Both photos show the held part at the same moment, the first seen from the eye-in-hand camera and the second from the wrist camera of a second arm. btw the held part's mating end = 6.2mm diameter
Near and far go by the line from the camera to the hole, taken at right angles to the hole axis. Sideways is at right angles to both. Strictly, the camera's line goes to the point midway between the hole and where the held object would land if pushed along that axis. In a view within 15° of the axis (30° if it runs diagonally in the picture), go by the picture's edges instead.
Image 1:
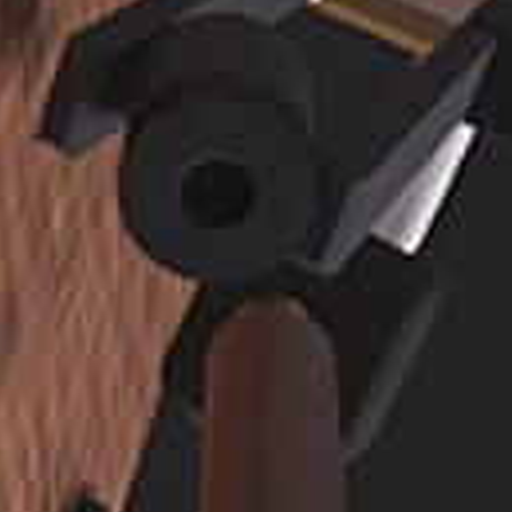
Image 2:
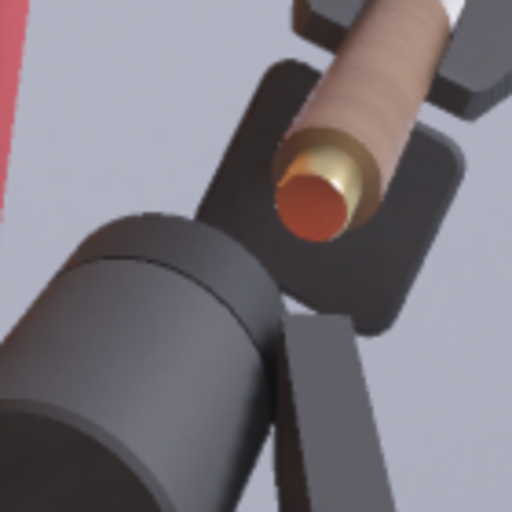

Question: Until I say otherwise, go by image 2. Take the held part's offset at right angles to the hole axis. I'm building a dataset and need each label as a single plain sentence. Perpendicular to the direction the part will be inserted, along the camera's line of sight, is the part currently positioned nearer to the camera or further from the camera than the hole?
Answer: It is positioned nearer to the camera.
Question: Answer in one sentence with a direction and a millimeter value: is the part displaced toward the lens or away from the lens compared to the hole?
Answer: It is displaced 2 mm toward the lens.
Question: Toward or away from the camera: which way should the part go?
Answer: Away from the camera
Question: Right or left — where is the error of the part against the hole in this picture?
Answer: Right
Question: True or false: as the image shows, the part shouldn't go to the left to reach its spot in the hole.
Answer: False
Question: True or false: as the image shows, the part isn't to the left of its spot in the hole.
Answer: True
